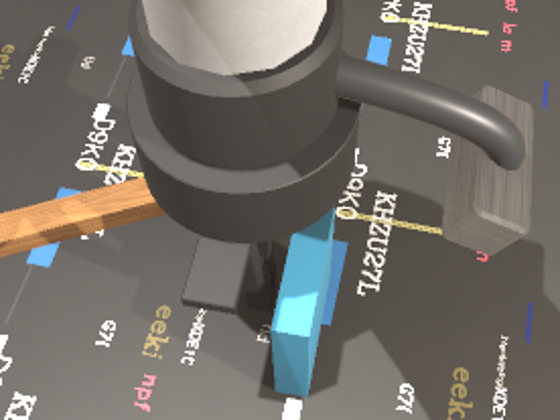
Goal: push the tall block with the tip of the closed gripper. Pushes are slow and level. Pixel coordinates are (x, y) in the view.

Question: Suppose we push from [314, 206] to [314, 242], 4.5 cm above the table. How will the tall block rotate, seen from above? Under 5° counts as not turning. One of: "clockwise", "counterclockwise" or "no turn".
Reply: no turn
